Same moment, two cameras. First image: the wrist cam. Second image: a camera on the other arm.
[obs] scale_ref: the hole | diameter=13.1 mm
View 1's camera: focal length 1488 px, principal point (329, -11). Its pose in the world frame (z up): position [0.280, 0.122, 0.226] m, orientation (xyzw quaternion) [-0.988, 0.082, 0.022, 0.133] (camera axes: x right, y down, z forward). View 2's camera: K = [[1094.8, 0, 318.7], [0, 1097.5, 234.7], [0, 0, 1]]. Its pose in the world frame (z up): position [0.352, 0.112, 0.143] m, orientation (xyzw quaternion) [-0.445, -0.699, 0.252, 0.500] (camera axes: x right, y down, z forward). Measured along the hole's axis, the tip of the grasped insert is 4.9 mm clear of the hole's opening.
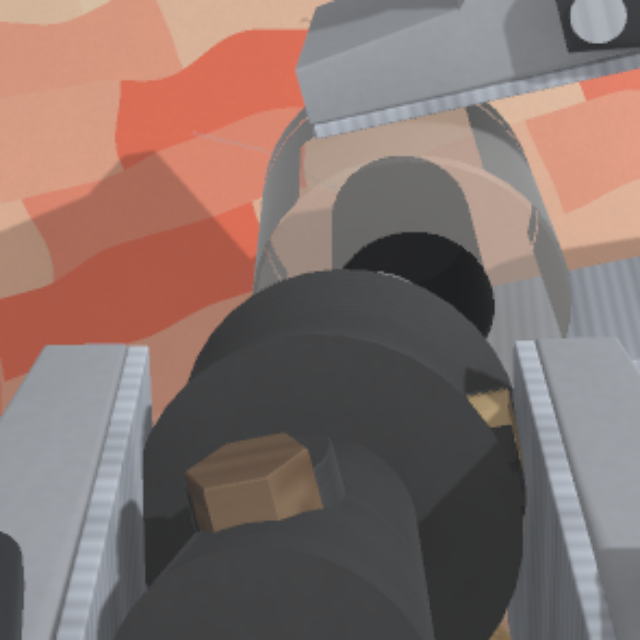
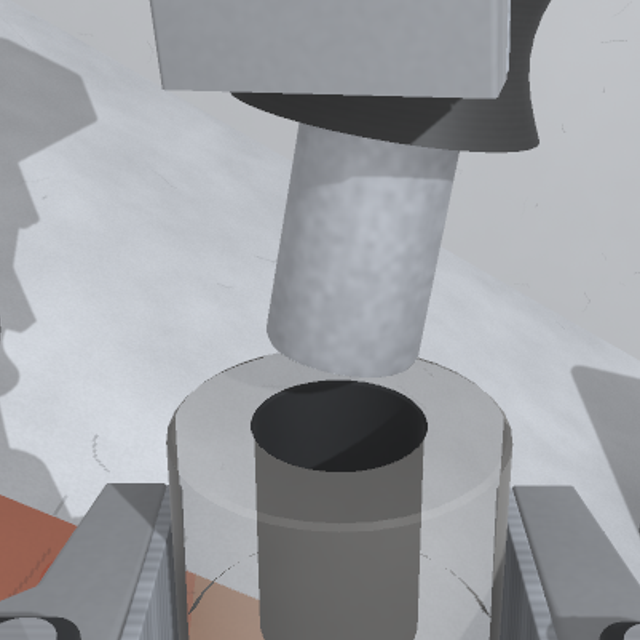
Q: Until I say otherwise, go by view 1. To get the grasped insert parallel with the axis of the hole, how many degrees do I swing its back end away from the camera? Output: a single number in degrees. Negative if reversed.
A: +9
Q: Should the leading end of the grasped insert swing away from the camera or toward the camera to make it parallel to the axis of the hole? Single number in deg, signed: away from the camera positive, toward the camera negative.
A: -9
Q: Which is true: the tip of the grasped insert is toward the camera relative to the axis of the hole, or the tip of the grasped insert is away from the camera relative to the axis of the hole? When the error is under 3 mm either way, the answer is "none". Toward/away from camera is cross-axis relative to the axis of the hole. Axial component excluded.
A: none
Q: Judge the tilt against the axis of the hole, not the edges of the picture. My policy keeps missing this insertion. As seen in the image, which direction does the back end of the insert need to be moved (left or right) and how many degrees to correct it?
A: Right, 7 degrees
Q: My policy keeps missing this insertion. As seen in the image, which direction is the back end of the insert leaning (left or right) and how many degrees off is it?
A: Left, 7 degrees
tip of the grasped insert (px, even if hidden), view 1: (375, 343)
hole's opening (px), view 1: (412, 308)
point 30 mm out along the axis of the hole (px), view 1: (440, 521)
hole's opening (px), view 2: (339, 422)
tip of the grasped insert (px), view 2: (341, 346)
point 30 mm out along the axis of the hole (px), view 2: (339, 30)
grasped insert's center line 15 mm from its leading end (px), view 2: (375, 159)
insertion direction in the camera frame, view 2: [0.01, 0.93, 0.36]
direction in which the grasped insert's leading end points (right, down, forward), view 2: [-0.16, 0.95, 0.27]
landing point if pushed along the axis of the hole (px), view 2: (341, 401)
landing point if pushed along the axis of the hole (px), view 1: (373, 316)
